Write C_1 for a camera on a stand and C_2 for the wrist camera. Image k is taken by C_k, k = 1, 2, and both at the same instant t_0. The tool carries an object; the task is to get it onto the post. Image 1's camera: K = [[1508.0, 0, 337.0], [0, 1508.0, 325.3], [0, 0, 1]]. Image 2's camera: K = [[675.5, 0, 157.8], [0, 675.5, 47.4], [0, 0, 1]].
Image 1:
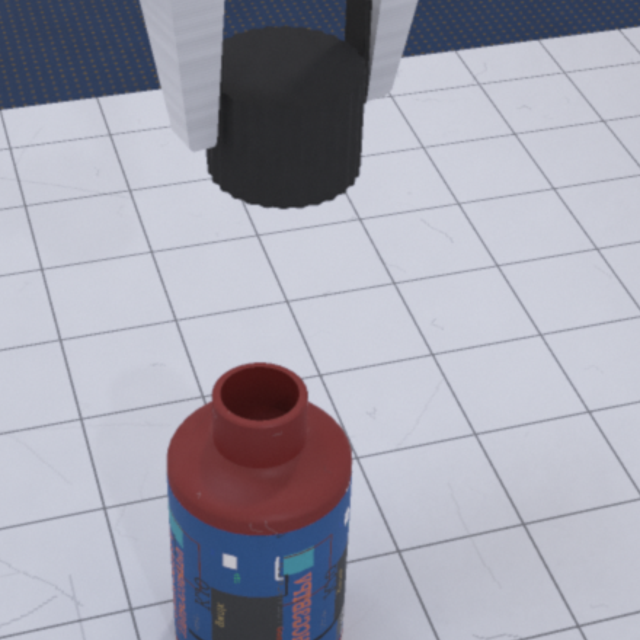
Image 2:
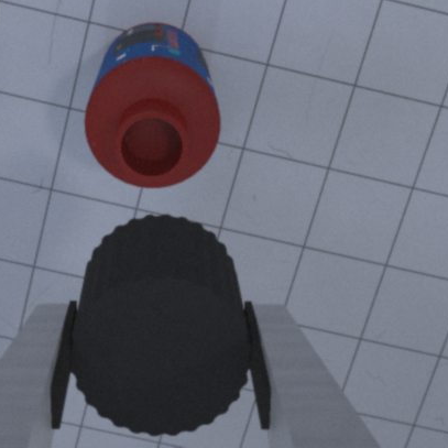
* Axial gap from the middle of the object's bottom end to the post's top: 57.8 mm
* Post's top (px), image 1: (259, 393)
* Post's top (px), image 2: (151, 147)
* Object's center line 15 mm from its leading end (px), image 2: (160, 337)
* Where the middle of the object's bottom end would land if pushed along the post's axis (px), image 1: (280, 401)
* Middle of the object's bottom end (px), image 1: (283, 164)
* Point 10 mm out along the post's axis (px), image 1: (260, 356)
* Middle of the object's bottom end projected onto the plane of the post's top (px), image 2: (160, 162)
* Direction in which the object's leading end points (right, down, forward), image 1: [-0.04, 0.76, 0.65]
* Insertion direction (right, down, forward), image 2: [0.00, -0.21, 0.98]
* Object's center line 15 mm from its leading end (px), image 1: (284, 91)
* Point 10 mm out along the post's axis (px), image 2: (151, 161)

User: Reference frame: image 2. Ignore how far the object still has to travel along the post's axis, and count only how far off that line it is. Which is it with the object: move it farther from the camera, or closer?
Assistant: Move it closer to the camera, 4.1 mm.

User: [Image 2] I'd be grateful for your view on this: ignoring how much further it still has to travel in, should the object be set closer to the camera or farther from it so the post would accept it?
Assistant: closer
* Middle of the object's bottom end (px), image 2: (160, 284)
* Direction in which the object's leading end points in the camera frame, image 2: [0.00, -0.21, 0.98]
